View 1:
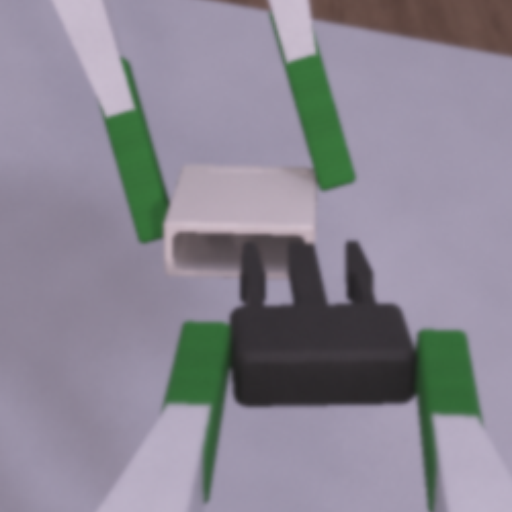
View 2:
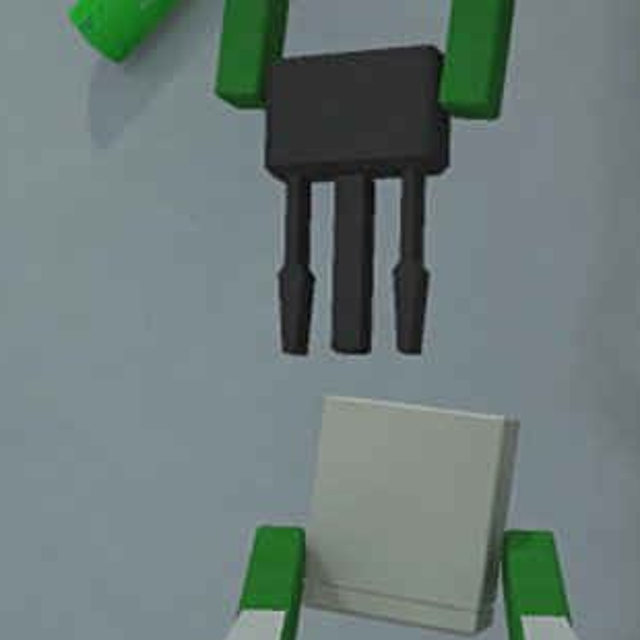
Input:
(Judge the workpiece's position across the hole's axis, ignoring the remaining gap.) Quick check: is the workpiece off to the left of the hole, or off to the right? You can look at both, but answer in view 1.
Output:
It's off to the right.
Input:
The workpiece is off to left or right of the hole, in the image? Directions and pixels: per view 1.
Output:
Right
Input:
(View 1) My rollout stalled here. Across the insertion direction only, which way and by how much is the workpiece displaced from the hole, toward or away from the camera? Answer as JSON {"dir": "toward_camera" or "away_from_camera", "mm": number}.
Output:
{"dir": "toward_camera", "mm": 3.0}
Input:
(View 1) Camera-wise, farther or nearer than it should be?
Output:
Nearer
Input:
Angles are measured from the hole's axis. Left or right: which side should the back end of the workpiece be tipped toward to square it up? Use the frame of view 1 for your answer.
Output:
Left
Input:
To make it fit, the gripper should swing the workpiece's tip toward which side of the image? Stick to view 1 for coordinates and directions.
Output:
Right
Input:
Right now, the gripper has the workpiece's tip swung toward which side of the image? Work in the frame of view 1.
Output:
Left
